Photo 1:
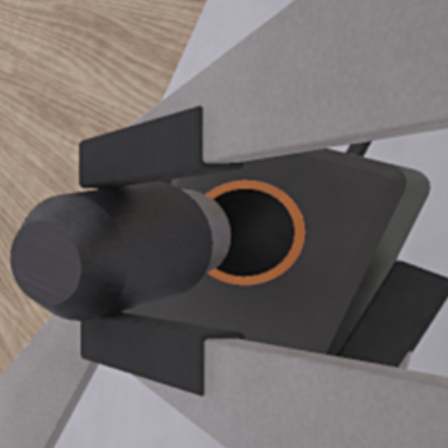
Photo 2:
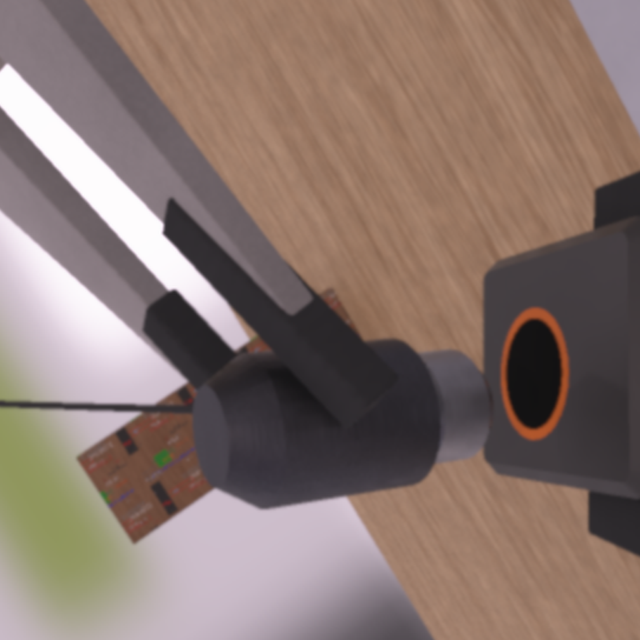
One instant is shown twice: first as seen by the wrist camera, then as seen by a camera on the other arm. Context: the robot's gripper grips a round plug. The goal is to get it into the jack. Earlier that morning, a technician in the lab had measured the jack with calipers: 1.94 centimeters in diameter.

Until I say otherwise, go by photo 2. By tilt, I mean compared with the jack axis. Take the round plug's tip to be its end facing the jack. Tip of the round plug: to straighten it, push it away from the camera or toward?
Toward
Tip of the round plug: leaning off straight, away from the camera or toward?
Away
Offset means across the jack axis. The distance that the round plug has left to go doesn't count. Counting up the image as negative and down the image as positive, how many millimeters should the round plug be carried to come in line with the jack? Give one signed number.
-5.1 mm
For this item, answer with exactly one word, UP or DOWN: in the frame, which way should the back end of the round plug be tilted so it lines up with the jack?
UP
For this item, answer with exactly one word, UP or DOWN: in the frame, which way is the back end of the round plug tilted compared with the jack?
DOWN
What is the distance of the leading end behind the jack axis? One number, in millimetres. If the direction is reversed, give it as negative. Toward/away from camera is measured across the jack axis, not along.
-1.8
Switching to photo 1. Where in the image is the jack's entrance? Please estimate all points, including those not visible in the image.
[242, 232]
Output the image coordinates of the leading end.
[192, 231]
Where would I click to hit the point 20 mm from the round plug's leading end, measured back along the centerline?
[134, 244]
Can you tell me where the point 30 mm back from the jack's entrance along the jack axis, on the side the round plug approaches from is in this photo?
[186, 232]
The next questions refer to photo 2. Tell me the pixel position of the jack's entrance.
[532, 373]
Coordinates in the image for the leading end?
[469, 402]
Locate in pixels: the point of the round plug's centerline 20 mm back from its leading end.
[365, 416]
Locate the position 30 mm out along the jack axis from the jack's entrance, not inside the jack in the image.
[366, 370]
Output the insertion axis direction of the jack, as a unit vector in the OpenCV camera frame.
[0.99, 0.02, 0.14]
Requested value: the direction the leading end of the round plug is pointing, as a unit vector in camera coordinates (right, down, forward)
[0.94, -0.10, 0.32]
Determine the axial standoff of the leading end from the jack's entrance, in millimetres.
12.5
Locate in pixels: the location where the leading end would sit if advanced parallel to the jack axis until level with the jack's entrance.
[537, 403]
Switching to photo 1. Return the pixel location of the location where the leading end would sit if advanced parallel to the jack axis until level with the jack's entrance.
[215, 231]
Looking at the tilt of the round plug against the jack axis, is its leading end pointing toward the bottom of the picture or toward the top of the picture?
Up
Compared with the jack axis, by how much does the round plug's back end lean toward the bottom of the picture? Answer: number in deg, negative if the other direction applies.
8
